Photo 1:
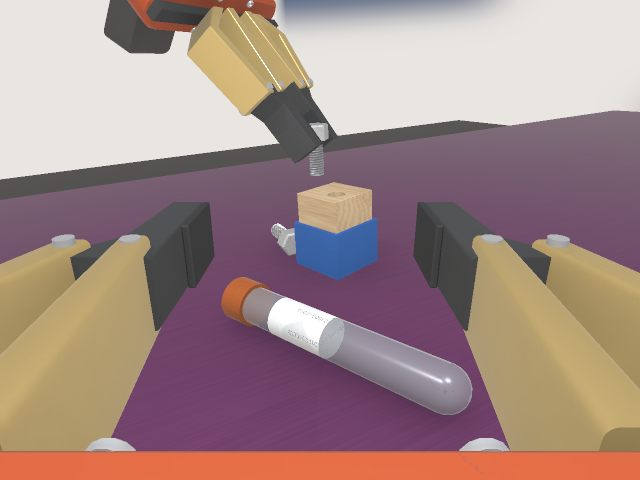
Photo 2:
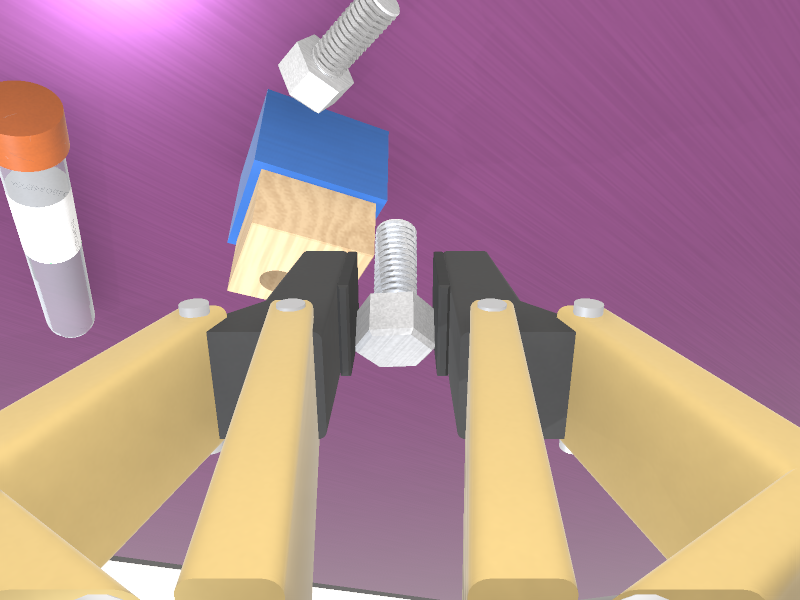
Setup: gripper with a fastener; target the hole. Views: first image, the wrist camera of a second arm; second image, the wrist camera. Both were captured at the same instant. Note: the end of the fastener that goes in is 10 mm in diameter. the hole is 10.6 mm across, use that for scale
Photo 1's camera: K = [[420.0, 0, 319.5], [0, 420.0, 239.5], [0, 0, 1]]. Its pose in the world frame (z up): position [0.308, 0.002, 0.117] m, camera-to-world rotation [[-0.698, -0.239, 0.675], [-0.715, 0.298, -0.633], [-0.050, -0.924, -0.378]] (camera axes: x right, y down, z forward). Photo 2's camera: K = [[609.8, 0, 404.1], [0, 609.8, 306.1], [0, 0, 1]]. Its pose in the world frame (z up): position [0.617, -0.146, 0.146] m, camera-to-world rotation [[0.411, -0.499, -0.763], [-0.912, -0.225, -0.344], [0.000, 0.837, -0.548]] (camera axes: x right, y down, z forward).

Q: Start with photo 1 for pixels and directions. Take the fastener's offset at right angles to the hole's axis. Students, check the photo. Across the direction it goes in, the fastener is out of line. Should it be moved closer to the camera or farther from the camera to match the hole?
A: Closer
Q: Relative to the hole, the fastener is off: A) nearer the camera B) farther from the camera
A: B
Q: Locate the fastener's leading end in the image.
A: [317, 174]
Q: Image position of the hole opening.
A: [336, 194]
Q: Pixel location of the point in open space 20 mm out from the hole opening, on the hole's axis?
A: [335, 160]
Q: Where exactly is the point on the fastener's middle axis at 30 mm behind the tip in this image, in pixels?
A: [314, 129]
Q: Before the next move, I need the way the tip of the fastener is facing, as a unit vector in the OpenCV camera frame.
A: [0.05, 0.92, 0.38]
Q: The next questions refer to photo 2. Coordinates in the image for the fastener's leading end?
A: [396, 231]
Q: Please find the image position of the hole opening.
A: [278, 281]
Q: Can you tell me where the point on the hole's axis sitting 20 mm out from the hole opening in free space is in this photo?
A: [270, 344]
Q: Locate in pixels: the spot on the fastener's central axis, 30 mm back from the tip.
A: [395, 338]
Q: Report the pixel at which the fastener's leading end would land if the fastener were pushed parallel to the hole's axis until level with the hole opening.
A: [396, 221]
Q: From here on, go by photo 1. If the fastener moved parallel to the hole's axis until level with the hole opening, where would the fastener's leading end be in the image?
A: [317, 178]
